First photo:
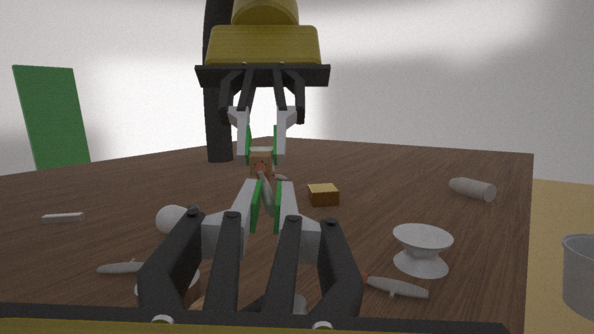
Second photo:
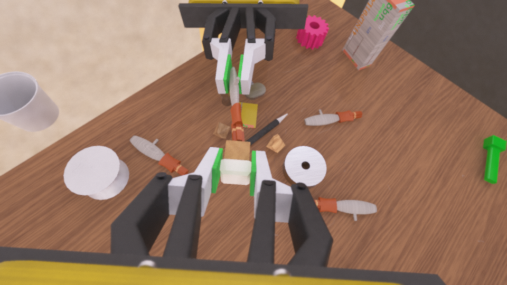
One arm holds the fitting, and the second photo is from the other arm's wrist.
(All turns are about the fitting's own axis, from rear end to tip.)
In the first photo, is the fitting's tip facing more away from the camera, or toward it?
away
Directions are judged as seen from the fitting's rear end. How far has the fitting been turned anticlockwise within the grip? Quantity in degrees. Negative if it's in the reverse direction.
18
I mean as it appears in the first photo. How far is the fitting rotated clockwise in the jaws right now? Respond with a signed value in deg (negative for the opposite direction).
-18
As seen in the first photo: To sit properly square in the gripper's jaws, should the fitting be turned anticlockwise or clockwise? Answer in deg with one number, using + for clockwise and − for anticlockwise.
18
